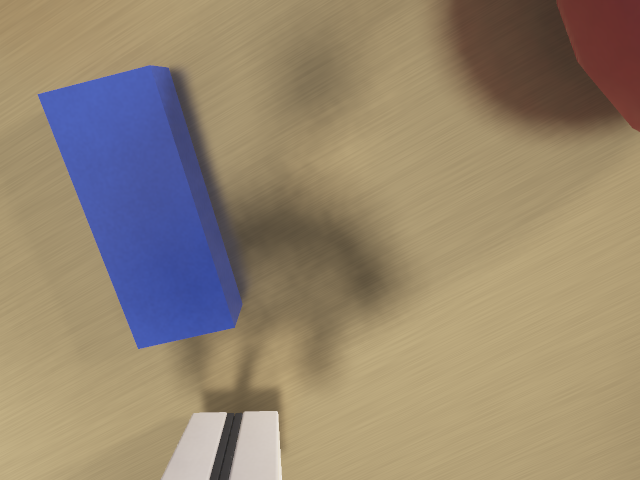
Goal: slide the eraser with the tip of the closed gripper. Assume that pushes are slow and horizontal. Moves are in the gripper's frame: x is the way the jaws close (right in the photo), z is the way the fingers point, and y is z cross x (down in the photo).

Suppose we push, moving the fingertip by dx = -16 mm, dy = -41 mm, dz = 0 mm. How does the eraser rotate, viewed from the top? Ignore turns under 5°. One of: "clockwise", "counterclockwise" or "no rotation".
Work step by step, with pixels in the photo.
The push goes from [238, 447] to [151, 294].
In the photo, it goes mostly up.
The center of mass is at [152, 212].
The push's line passes left of the center of mass.
Pushing up, left of the center of mass, turns it clockwise.
Answer: clockwise

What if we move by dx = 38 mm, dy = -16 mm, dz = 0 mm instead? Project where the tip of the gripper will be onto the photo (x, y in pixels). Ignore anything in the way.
[396, 385]
